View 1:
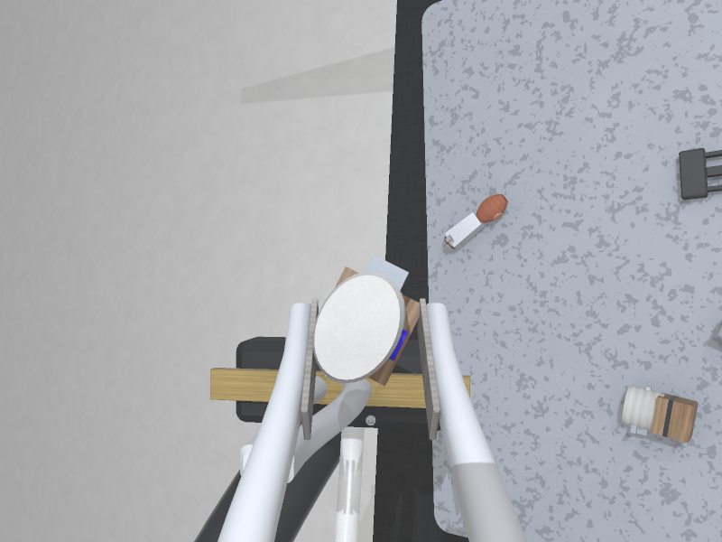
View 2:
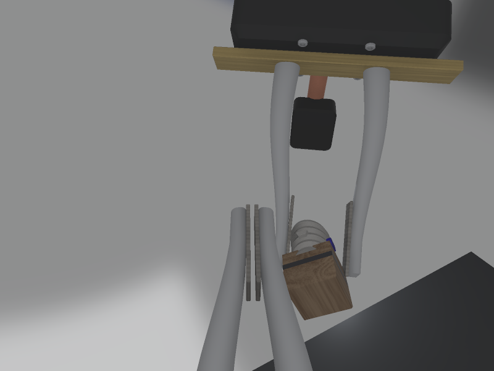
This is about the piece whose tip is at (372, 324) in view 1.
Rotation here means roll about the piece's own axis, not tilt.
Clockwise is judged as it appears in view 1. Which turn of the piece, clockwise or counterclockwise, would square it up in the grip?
counterclockwise
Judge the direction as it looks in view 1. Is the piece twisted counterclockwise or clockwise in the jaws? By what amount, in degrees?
27° clockwise
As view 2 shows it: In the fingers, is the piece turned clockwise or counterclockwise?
counterclockwise
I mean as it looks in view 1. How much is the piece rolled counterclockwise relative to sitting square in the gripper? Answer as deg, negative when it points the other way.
-27
